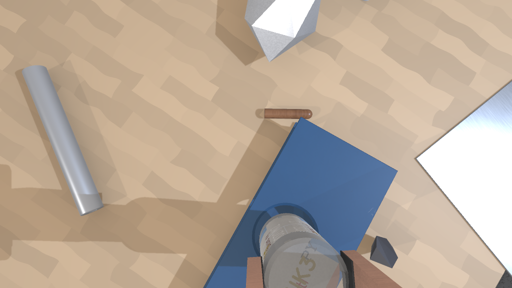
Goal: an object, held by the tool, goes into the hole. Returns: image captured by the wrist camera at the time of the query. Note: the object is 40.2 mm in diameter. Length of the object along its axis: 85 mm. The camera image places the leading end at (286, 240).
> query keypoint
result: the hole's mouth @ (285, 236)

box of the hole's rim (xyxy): [254, 205, 316, 268]
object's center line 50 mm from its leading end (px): (296, 260)
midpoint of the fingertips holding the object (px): (302, 273)
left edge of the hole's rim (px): (254, 236)
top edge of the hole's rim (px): (285, 205)
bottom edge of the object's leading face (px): (286, 264)
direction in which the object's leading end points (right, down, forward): [-0.02, 0.08, 1.00]
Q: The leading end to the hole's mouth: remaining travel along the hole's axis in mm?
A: Unclear when looking along the axis: about 0 to 9 mm. A look from the side would help.
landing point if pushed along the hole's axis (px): (286, 239)
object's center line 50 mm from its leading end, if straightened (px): (295, 260)
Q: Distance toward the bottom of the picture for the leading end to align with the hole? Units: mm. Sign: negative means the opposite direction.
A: -2
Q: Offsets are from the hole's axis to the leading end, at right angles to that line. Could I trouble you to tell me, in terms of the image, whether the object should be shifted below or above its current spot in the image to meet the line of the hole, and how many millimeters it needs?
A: Above, 2 mm
